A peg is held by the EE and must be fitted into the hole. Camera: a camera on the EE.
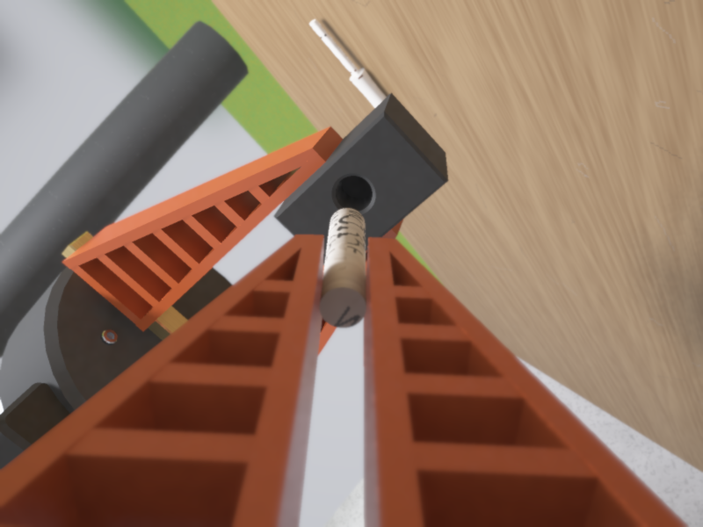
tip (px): [347, 224]
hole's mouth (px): [353, 194]
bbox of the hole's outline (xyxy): [335, 176, 372, 212]
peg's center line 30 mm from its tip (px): [343, 290]
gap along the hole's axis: 12.2 mm

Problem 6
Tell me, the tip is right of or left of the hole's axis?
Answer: right

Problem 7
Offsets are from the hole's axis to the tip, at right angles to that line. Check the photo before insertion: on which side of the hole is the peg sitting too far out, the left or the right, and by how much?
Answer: The right, 1.0 mm

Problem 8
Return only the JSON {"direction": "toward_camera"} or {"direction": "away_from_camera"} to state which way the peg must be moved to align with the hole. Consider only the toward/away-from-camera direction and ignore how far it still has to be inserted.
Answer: {"direction": "toward_camera"}

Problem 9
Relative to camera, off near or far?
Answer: Far

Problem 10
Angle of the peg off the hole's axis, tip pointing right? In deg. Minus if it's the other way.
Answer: -5.9
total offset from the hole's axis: 2.8 mm
